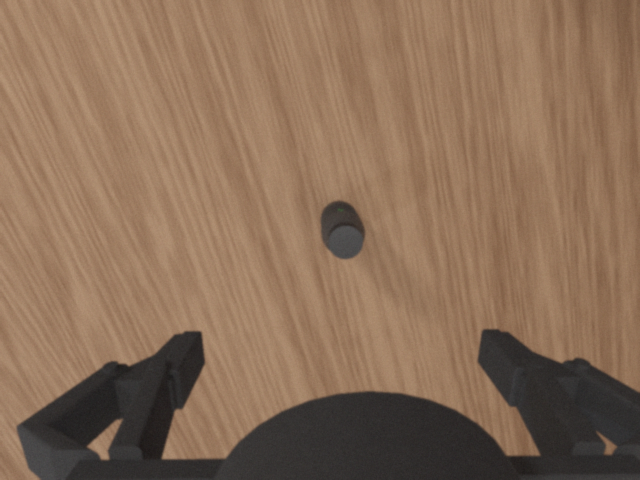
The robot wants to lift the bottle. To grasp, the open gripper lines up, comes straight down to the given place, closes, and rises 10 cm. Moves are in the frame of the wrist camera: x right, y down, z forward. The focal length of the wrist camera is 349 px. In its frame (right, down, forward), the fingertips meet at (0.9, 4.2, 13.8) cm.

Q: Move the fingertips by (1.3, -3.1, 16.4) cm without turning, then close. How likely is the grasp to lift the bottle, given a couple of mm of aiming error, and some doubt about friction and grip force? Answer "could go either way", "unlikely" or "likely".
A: unlikely

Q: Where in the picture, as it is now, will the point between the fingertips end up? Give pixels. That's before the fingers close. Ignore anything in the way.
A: (344, 253)
